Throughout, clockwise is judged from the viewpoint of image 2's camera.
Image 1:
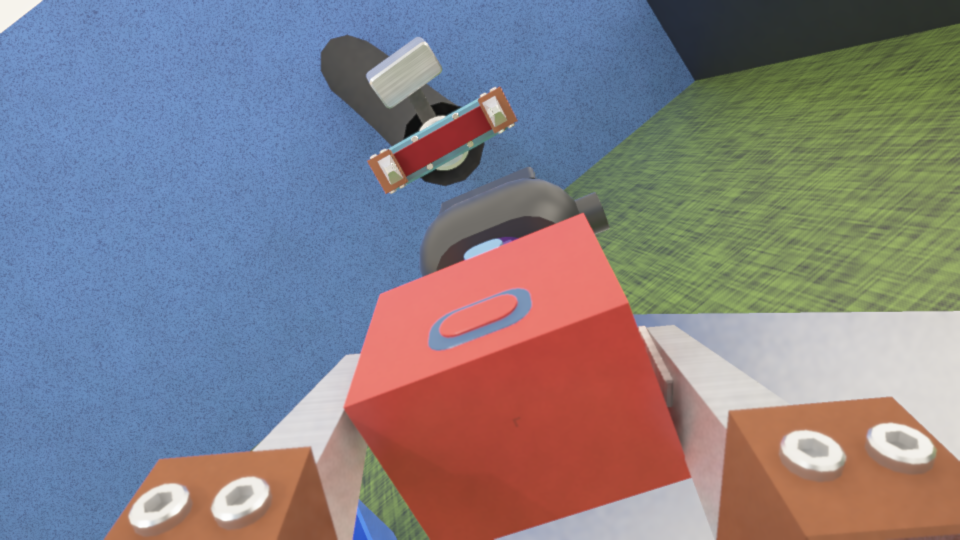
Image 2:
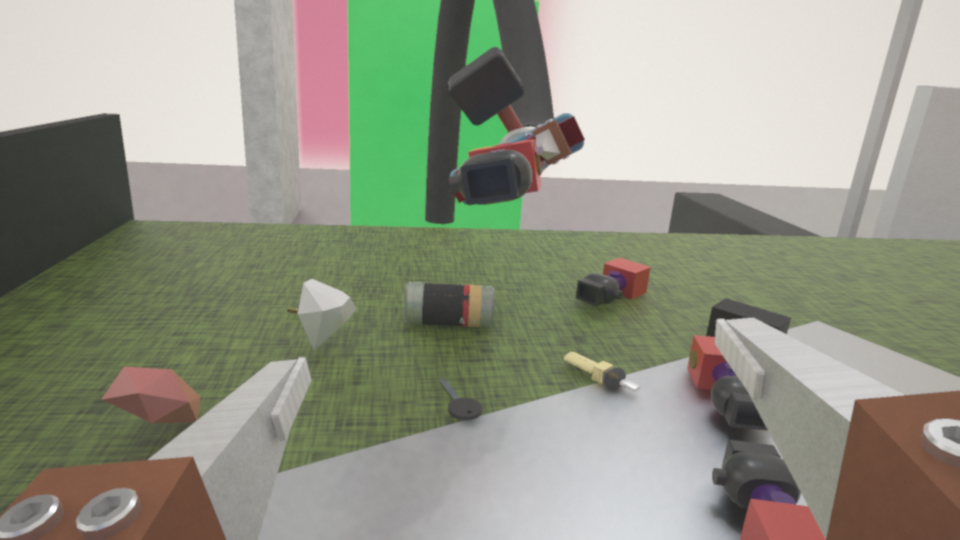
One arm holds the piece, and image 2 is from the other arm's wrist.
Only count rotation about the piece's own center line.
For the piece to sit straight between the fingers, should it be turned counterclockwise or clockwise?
counterclockwise
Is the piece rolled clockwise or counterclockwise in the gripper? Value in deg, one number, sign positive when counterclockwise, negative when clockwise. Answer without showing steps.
-18
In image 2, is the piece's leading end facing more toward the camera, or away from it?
toward
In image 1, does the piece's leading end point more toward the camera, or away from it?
away
